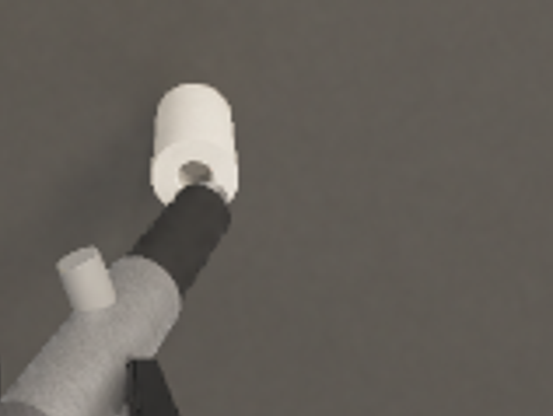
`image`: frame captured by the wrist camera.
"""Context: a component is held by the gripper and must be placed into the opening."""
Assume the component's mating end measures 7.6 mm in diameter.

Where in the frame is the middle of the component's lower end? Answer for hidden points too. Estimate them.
[212, 196]
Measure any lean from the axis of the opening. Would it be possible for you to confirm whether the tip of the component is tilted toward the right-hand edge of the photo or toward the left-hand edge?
It is tilted toward the right-hand edge.
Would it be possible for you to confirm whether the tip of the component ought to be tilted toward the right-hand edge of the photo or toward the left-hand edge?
It ought to be tilted toward the left-hand edge.
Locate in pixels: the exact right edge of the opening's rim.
[212, 178]
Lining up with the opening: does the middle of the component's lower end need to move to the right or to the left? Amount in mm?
Left, 3.8 mm
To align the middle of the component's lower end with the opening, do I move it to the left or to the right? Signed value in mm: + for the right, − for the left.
-3.8
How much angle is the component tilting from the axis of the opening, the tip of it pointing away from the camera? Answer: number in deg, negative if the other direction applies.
5
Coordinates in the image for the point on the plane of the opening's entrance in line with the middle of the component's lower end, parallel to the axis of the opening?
[211, 180]
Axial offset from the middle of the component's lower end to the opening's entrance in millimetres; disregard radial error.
6.9 mm
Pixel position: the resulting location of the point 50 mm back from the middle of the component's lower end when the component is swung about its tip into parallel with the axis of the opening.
[221, 365]
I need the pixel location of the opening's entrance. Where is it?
[194, 177]
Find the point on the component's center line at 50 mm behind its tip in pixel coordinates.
[119, 325]
